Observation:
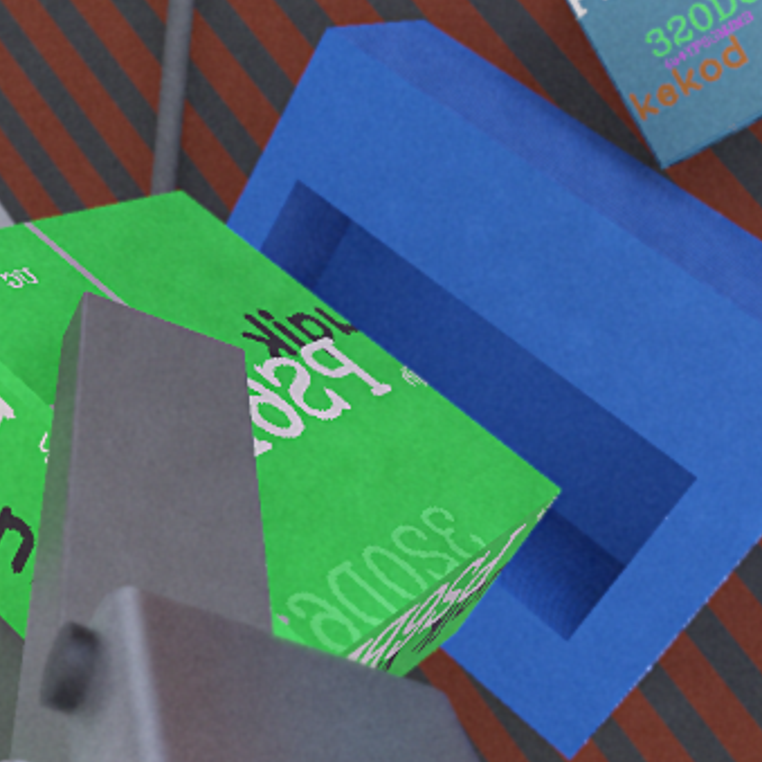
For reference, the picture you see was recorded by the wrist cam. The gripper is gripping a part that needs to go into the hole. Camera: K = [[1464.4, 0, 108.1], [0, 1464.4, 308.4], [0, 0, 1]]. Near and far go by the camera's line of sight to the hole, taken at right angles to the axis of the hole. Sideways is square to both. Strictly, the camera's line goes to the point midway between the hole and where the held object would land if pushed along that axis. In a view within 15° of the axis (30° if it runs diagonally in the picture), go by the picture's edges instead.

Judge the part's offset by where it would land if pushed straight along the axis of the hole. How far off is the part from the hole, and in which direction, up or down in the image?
6.2 mm up
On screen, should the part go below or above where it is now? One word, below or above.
below
